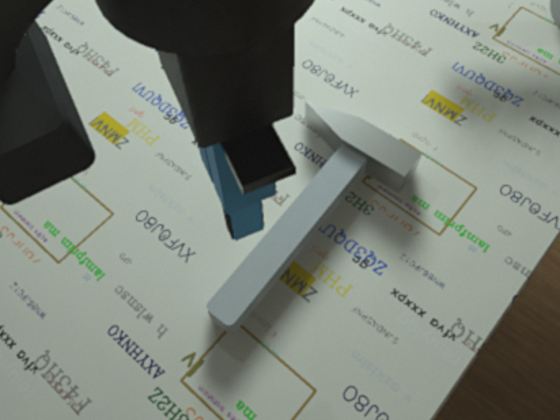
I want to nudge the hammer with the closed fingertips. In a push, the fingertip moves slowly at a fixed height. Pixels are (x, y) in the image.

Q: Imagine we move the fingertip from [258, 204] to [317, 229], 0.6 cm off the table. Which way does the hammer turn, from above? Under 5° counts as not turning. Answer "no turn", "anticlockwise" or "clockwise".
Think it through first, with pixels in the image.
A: In the image, it goes mostly right.
The center of mass is at [359, 155]. Projected to the push's height, it's at [358, 159].
The push's line passes below the center of mass.
Pushing right, below the center of mass, turns it counterclockwise.
Answer: anticlockwise
